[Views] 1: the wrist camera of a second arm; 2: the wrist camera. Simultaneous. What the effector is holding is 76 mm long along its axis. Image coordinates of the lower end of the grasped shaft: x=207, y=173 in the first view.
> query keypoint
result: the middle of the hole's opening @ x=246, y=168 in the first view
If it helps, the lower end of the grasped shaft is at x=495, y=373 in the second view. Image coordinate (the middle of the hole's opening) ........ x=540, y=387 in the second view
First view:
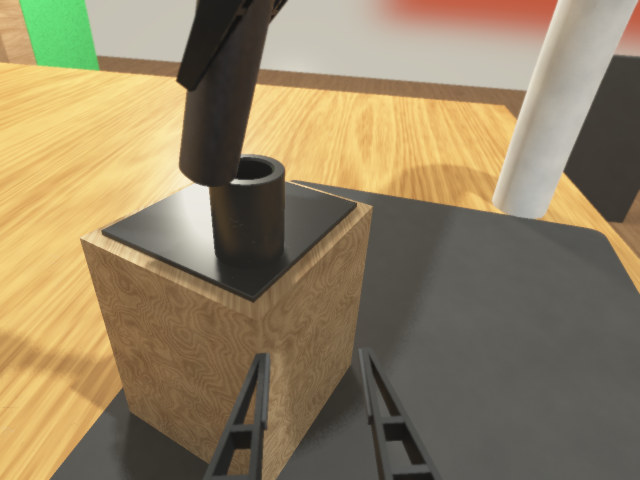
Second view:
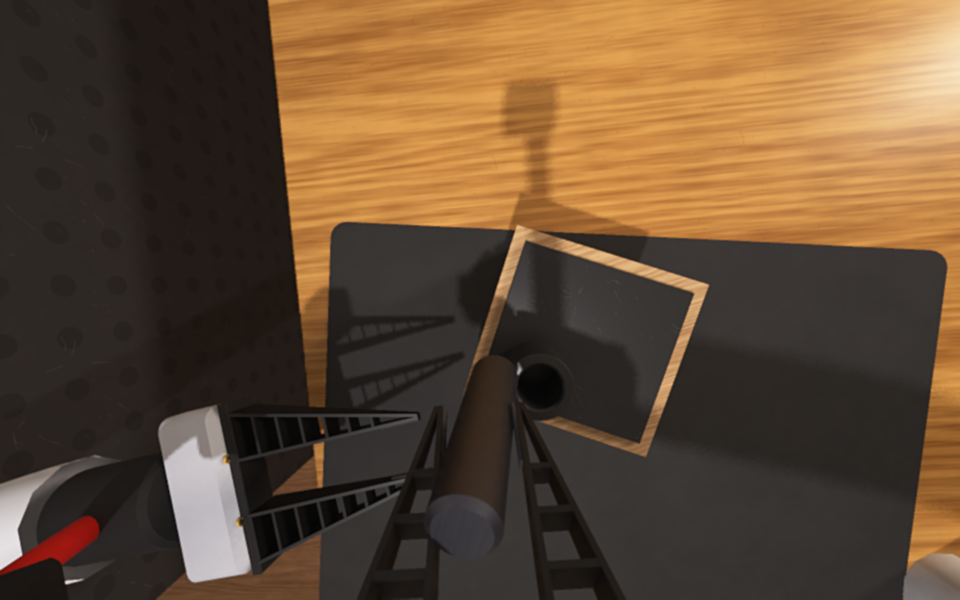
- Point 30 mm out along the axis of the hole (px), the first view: x=243, y=87
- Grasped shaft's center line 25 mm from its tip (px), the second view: x=488, y=407
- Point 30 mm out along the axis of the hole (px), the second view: x=548, y=411
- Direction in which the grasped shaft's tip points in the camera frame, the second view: [0.14, -0.32, 0.94]
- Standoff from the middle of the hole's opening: 5.0 mm
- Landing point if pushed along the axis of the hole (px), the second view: x=495, y=371
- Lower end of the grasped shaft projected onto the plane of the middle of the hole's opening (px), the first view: x=208, y=186

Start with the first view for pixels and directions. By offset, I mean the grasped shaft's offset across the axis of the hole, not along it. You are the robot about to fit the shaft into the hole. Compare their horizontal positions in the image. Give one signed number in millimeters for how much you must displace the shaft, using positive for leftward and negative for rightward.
-14.0 mm

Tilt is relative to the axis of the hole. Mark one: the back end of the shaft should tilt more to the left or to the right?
left

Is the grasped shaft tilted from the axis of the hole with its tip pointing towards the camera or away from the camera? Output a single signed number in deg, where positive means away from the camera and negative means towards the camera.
+10.4

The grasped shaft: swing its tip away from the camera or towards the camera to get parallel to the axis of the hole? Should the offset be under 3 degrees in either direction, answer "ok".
Towards

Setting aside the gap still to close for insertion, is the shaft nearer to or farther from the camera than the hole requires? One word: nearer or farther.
nearer

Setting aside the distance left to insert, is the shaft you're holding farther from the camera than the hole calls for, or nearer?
Nearer
